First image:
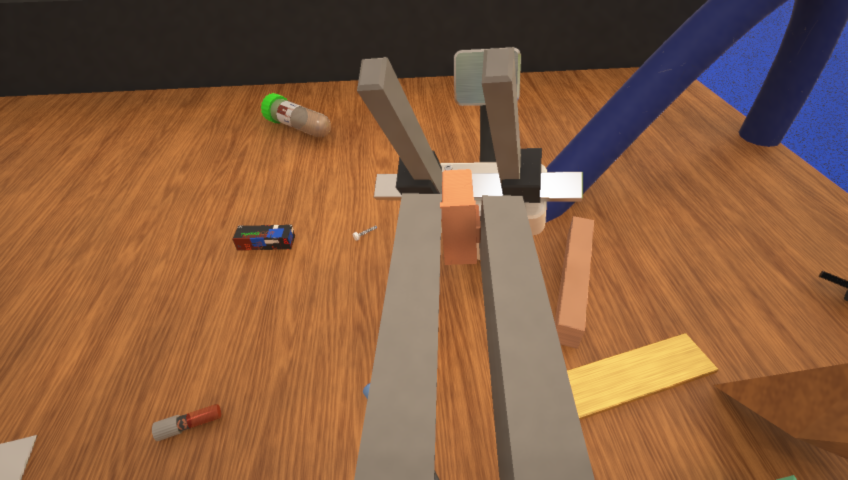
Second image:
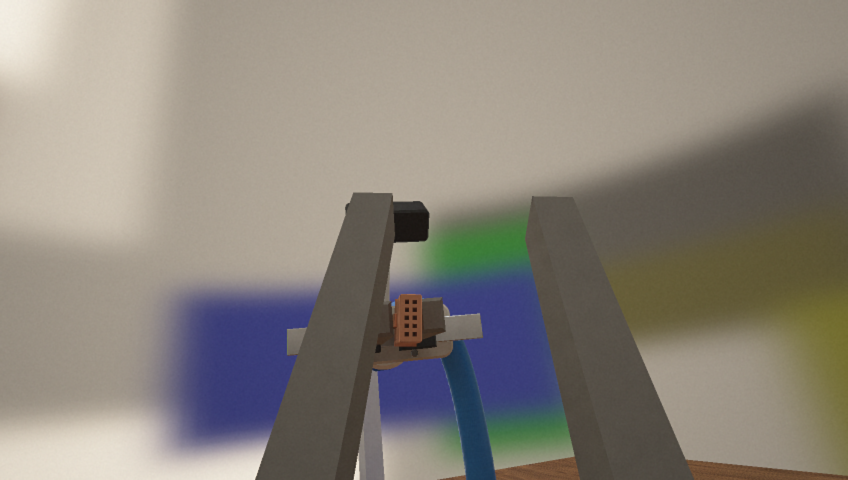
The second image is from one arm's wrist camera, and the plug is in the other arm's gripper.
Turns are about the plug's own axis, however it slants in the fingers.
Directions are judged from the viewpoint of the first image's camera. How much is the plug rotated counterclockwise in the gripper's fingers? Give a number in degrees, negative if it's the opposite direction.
+5
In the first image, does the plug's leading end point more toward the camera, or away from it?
away
